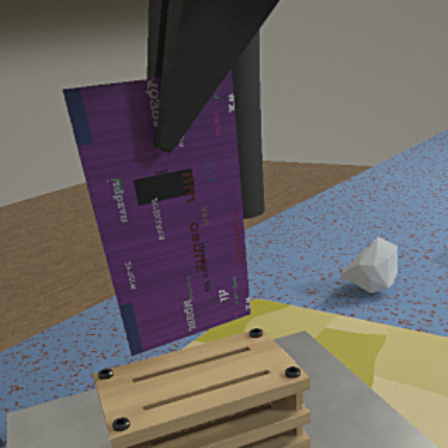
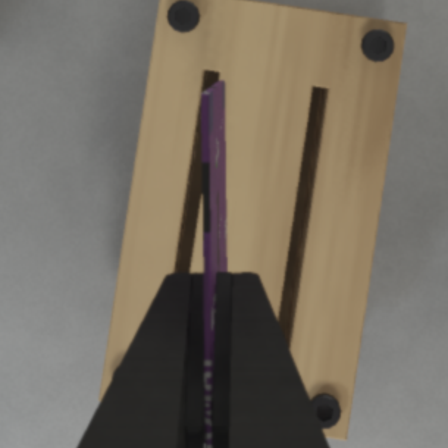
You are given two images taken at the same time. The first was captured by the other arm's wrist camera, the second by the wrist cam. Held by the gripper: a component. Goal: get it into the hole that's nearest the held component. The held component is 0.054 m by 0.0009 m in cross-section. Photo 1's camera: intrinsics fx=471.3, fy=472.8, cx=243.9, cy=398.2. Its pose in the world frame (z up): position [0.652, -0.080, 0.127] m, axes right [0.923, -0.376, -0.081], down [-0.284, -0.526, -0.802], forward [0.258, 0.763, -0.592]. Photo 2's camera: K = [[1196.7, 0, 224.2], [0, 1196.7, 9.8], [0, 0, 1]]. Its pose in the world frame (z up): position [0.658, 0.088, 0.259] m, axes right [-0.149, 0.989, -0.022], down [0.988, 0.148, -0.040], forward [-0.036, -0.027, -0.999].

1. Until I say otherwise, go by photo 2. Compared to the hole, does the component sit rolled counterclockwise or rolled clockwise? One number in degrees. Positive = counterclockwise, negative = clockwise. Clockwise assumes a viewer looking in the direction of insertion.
+9
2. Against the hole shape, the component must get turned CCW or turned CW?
CW
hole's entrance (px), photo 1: (208, 388)
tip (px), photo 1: (194, 334)
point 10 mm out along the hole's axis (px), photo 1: (205, 369)
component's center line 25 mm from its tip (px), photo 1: (184, 275)
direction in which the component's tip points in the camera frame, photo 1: [0.08, 0.80, 0.59]
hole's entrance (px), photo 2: (191, 207)
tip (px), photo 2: (224, 226)
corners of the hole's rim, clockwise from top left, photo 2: (204, 69), (219, 71), (178, 346), (162, 343)
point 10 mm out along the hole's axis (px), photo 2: (188, 213)
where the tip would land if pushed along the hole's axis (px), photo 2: (226, 210)
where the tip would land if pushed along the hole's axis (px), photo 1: (201, 380)
